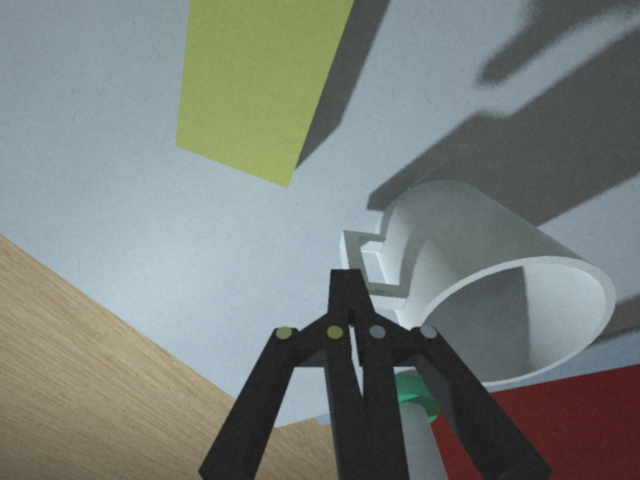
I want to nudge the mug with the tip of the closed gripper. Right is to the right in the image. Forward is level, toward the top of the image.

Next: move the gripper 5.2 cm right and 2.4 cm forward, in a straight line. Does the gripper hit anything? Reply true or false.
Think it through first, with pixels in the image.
Path of the gripper's tip: [345, 277] to [486, 227]
Height above the table: 8.1 cm to 8.1 cm
Nothing is in the way.
Answer: false
